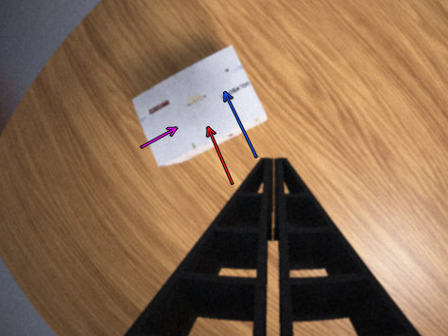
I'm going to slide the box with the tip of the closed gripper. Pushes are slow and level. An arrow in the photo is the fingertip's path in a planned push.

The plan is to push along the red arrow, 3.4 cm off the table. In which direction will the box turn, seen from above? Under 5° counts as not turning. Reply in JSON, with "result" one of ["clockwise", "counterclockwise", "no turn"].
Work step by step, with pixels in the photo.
The push goes from (232, 183) to (208, 127).
In the photo, it goes mostly up.
The center of mass is at (203, 110).
The push's line passes through the center of mass.
Pushing up, through the center of mass, slides it with almost no turn.
Answer: {"result": "no turn"}
